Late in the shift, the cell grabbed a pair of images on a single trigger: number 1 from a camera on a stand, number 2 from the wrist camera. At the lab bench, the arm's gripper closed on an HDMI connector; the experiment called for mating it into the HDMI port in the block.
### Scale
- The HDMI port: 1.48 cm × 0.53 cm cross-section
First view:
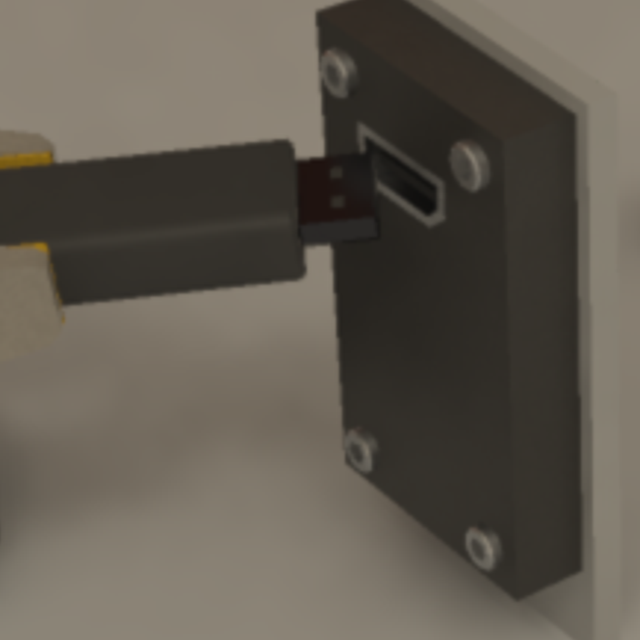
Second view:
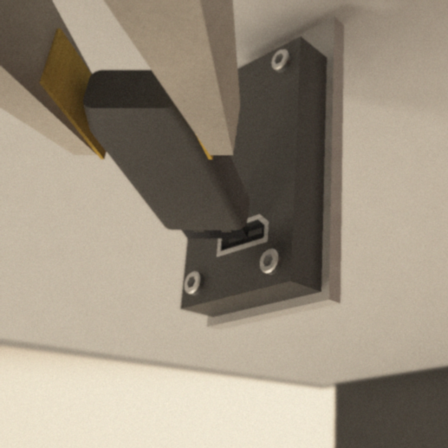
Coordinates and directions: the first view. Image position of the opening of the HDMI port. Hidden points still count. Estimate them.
(401, 179)
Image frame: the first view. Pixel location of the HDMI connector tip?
(377, 199)
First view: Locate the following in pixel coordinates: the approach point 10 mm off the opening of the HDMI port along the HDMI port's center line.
(330, 206)
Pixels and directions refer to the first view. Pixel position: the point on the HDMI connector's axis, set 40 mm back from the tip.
(28, 237)
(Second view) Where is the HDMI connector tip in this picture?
(219, 230)
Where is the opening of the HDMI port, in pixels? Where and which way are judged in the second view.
(242, 234)
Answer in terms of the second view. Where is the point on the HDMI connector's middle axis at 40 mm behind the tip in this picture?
(154, 124)
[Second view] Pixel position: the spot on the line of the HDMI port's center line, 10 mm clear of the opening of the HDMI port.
(208, 221)
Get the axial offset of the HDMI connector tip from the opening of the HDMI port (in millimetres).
5 mm
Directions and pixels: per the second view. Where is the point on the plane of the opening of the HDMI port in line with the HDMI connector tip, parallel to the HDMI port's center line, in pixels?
(235, 237)
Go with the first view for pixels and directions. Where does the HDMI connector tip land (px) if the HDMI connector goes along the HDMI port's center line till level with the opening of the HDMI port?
(412, 186)
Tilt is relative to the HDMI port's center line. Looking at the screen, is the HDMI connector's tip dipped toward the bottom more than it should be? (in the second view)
Yes
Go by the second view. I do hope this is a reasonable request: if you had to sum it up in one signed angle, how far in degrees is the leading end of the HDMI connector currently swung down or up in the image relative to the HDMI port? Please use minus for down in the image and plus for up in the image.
-19°
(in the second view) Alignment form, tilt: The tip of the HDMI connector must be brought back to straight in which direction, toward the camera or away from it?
The tip must be brought back 28° toward the camera.
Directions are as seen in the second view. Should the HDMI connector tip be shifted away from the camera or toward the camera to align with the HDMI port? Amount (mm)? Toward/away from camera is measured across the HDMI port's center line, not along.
toward, 2 mm
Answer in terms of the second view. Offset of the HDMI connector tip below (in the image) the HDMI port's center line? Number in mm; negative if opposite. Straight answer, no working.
1
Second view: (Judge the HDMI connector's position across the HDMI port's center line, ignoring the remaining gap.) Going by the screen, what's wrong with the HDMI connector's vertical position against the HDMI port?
It's low
